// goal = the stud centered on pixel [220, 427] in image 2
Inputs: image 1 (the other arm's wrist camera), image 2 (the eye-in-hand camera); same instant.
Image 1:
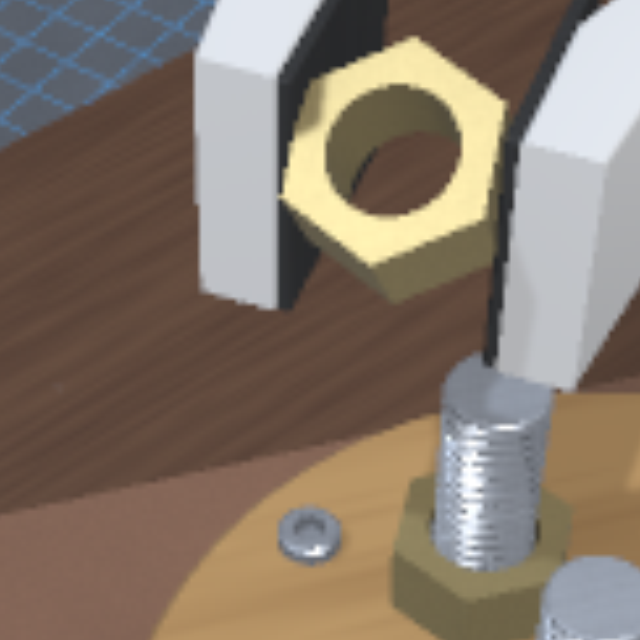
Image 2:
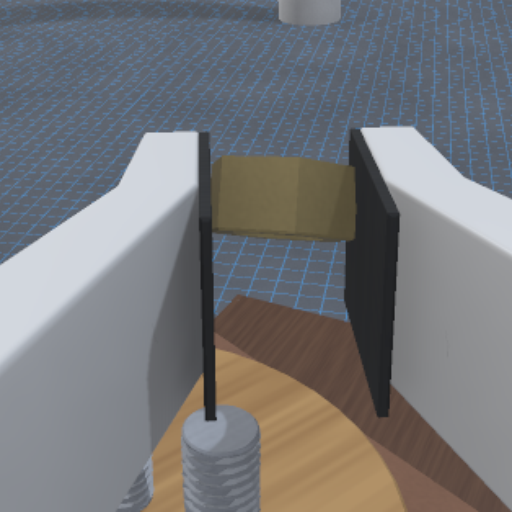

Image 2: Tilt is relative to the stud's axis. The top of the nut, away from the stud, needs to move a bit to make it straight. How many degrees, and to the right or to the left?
4° to the left

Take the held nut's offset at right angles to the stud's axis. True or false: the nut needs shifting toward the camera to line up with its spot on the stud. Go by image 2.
True

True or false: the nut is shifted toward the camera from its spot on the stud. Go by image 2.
False

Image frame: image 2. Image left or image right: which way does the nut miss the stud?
Image right

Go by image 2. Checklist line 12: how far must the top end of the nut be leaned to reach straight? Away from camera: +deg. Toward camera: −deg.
-29°
